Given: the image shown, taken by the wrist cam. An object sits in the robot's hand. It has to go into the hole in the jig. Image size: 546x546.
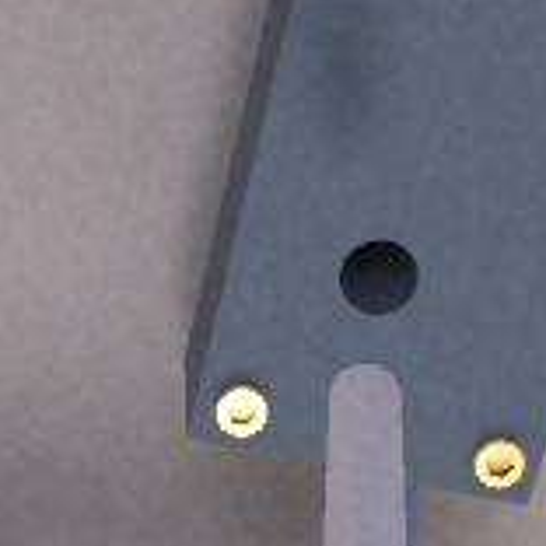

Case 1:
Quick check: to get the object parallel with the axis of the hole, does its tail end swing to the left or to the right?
Right
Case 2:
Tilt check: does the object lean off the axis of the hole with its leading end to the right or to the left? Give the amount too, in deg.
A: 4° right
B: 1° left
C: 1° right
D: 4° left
A
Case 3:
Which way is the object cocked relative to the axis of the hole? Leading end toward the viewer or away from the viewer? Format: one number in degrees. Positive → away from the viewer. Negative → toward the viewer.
3
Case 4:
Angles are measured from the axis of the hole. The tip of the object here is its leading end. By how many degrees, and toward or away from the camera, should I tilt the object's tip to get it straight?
3 degrees, toward the camera.
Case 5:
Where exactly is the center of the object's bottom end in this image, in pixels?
(365, 364)
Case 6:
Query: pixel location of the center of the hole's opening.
(379, 277)
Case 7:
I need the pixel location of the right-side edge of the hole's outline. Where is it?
(418, 268)
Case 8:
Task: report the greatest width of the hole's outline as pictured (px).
80
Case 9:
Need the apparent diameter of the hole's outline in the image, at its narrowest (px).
74
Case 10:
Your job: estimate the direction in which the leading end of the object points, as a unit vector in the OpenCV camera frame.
[0.00, -0.41, 0.91]
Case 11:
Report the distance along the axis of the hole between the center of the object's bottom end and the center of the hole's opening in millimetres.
25 mm
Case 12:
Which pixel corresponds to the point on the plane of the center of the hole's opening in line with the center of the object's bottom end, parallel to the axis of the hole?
(347, 283)
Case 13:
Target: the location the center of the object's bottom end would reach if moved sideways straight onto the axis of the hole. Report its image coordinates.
(400, 358)
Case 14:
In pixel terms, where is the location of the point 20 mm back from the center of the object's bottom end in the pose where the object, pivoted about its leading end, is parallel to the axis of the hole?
(381, 440)
